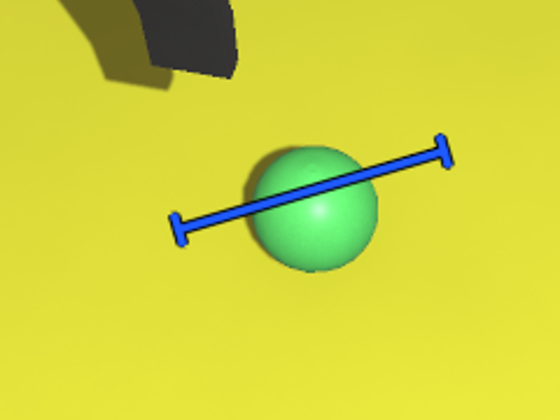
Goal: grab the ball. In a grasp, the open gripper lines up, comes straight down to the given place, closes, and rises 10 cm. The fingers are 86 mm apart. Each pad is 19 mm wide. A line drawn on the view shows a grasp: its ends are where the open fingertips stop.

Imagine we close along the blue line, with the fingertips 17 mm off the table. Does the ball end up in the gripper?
Yes.
